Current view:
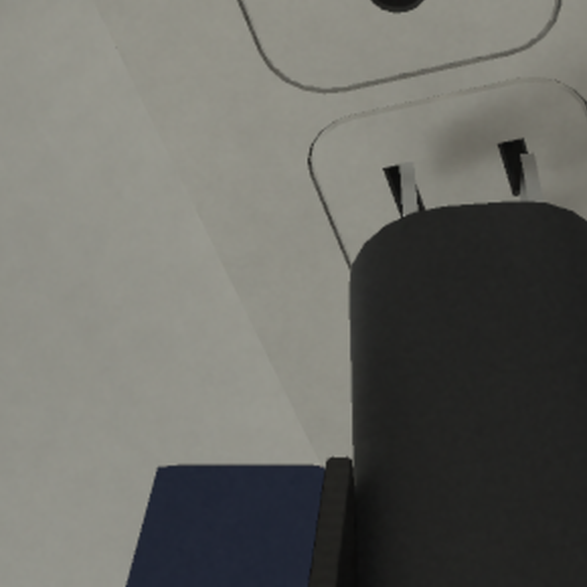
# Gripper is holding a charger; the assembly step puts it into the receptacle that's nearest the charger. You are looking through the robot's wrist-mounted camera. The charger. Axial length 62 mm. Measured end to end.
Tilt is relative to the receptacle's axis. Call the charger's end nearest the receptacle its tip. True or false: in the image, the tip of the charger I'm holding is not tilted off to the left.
False

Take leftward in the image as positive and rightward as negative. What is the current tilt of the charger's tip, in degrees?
3°

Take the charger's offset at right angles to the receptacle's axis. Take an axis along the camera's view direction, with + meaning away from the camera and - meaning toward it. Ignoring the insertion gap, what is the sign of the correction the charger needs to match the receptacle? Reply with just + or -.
+

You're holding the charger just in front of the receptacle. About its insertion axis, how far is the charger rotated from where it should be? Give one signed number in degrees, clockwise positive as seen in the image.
+13°

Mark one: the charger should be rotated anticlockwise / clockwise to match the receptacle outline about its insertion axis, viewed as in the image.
anticlockwise
